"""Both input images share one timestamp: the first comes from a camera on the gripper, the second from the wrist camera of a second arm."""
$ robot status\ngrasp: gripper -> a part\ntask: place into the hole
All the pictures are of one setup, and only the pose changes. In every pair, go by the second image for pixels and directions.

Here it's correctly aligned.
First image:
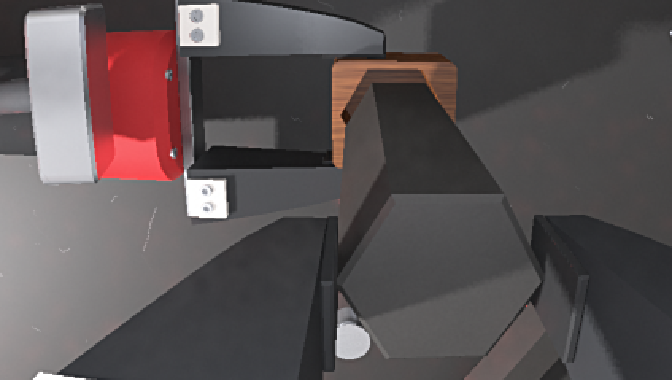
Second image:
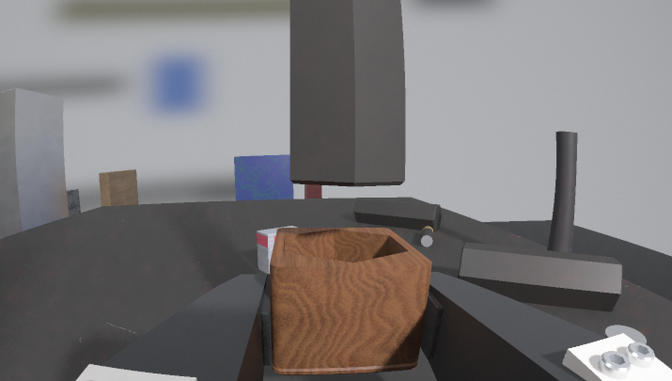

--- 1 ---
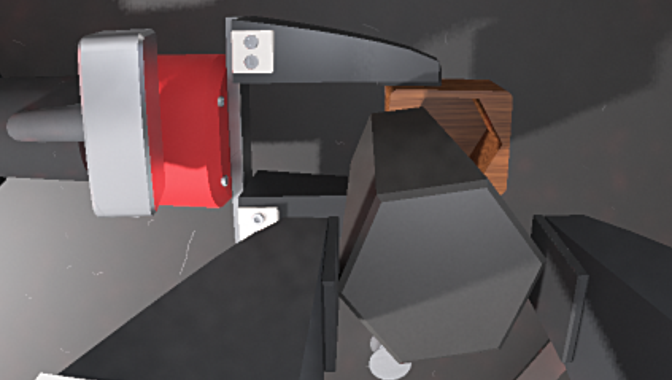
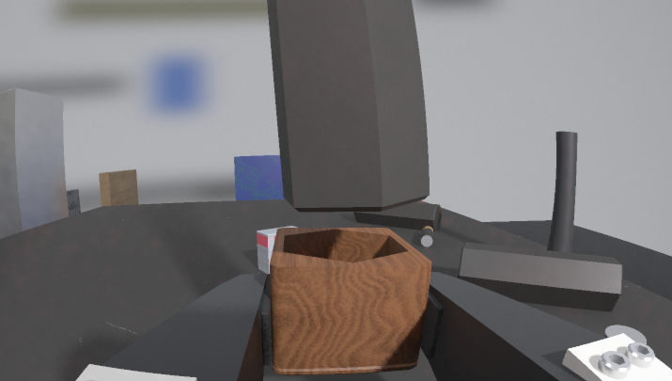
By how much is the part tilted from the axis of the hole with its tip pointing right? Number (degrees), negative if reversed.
5
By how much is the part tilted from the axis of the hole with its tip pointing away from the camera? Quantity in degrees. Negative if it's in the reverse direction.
2
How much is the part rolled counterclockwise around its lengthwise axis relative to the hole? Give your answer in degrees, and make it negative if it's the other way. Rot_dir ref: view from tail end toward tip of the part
8
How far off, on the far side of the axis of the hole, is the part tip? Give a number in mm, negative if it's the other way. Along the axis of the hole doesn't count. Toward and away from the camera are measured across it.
-21
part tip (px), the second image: (353, 200)
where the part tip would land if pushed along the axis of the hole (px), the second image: (351, 261)
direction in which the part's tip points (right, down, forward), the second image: [0.08, 0.97, 0.21]

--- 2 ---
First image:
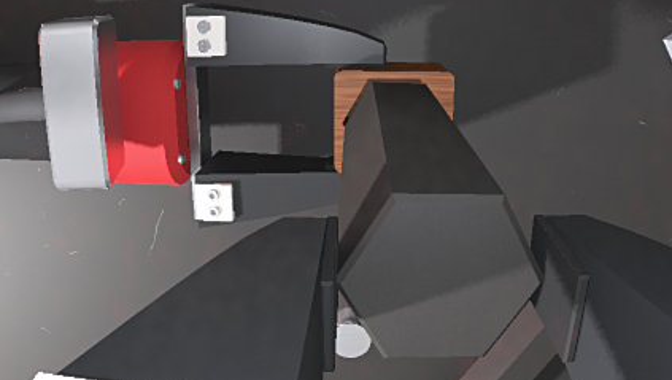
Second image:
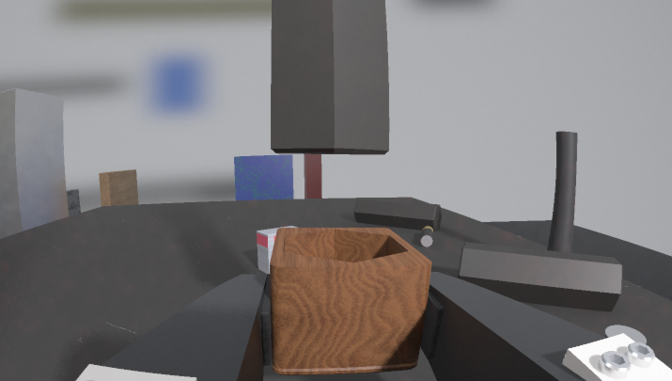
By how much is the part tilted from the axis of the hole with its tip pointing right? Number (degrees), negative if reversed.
0
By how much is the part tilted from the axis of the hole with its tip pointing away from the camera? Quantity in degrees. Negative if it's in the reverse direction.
0
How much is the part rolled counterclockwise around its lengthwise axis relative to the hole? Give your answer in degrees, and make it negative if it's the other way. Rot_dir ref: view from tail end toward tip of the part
-1
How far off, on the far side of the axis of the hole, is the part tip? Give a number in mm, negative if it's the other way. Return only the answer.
-1
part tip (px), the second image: (328, 153)
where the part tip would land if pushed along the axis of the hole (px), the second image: (326, 243)
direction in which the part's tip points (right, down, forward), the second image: [0.00, 0.98, 0.19]
